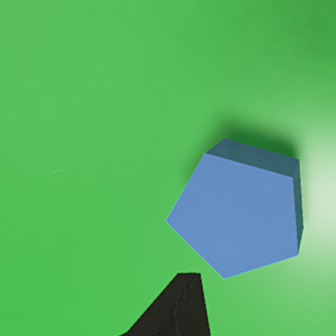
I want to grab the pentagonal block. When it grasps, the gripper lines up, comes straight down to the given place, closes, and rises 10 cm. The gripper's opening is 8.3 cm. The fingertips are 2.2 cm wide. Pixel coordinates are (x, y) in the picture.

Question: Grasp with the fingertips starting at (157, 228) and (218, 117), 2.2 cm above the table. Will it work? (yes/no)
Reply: yes
